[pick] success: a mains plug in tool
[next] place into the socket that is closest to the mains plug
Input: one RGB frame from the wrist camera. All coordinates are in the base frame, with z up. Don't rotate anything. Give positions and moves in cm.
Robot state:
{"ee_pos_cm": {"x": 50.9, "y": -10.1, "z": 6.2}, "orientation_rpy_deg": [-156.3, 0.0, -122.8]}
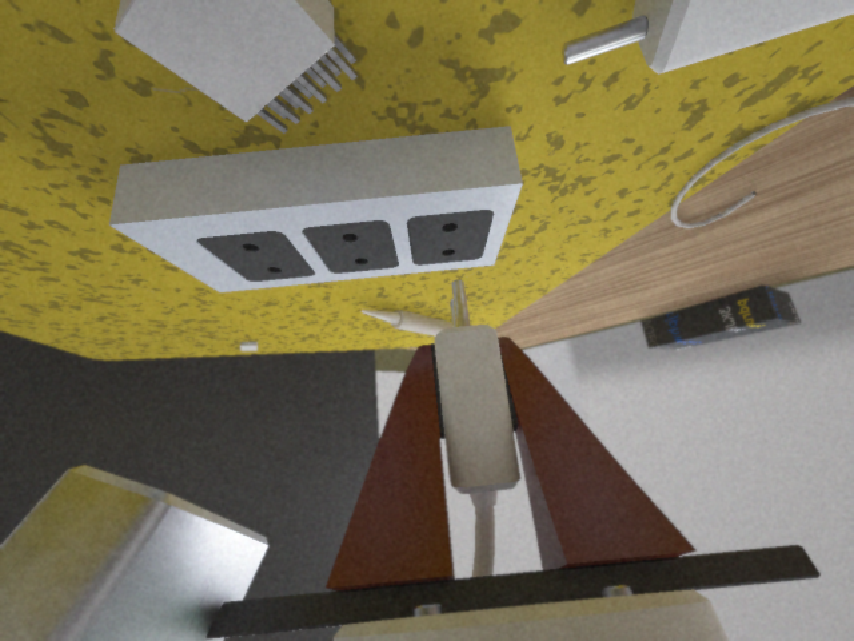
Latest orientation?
[-156.3, 0.0, -122.8]
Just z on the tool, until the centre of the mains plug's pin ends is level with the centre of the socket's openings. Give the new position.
{"x": 50.9, "y": -10.1, "z": 4.1}
